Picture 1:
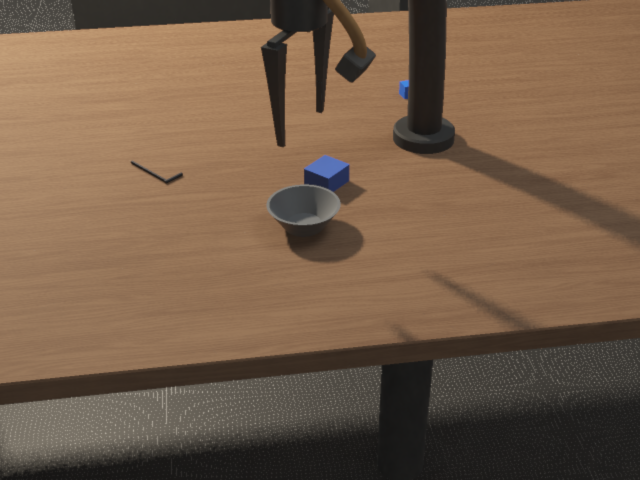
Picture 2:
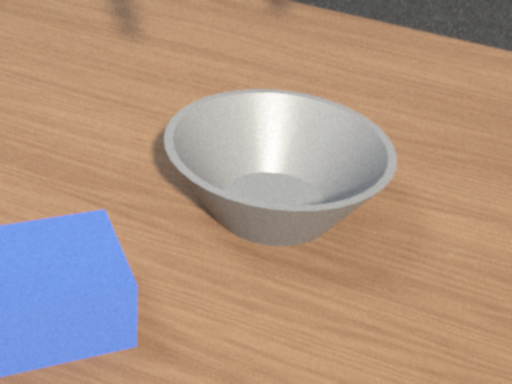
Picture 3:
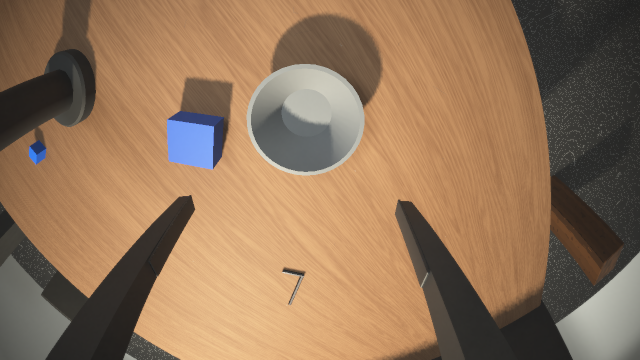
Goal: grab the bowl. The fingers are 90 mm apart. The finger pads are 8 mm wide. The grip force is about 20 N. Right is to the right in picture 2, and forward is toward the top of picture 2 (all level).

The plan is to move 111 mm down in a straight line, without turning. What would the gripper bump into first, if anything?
The bowl
